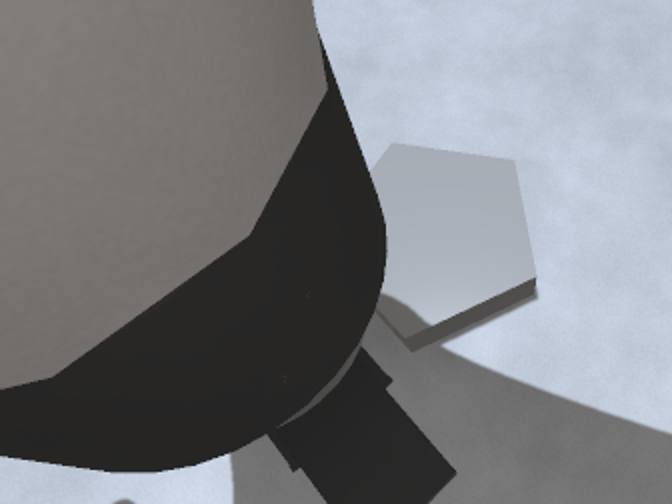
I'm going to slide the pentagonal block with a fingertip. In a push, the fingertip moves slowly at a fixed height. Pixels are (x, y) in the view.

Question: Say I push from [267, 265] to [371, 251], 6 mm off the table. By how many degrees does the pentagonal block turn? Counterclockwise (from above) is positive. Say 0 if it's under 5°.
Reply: 0
